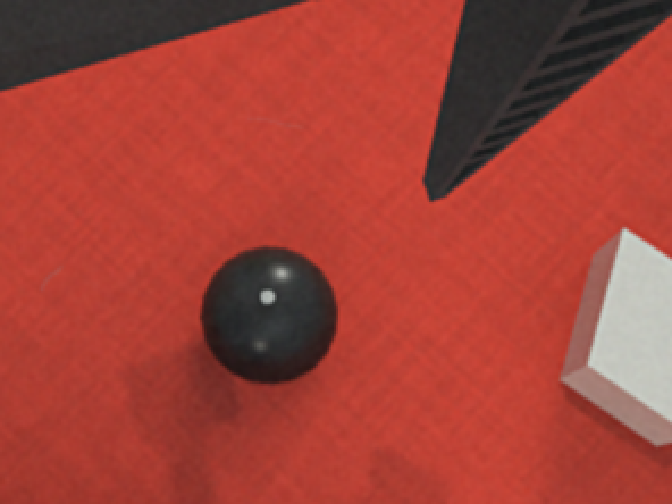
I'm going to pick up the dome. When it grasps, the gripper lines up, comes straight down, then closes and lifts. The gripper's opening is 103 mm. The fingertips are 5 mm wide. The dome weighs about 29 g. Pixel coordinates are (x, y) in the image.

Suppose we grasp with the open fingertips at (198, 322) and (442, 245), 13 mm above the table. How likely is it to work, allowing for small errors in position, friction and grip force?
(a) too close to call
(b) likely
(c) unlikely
a
